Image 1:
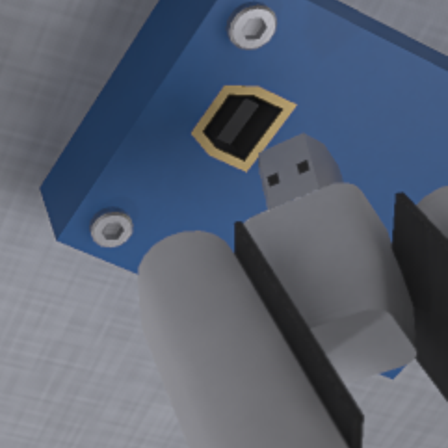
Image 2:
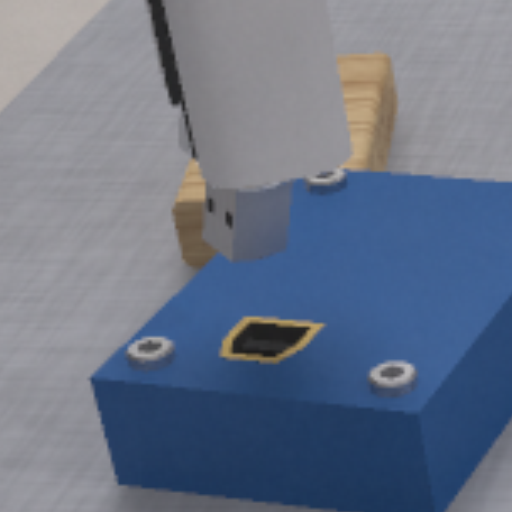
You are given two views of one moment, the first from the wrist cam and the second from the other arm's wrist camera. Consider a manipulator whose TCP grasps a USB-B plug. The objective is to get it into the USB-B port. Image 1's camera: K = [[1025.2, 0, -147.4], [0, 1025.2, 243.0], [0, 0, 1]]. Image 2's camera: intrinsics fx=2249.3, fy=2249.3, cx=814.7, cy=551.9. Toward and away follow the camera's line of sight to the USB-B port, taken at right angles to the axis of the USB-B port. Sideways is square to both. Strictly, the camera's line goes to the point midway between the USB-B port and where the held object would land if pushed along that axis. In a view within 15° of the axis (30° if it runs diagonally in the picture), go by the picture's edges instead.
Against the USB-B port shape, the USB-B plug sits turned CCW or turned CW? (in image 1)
CW
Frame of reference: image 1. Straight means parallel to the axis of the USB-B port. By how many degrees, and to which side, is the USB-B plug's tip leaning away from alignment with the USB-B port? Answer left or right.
15 degrees, right
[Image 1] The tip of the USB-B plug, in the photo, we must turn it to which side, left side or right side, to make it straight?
left
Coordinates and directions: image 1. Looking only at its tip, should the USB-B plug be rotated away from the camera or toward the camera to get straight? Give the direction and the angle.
Away from the camera, 6°
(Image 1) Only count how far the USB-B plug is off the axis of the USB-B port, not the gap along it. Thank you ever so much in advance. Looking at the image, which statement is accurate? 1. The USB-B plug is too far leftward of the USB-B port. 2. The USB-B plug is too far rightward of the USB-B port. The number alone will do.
2
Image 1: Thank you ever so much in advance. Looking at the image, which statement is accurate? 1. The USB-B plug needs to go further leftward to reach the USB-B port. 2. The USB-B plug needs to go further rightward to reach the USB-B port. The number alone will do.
1
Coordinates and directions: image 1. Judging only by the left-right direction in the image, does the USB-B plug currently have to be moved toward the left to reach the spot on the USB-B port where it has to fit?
Yes
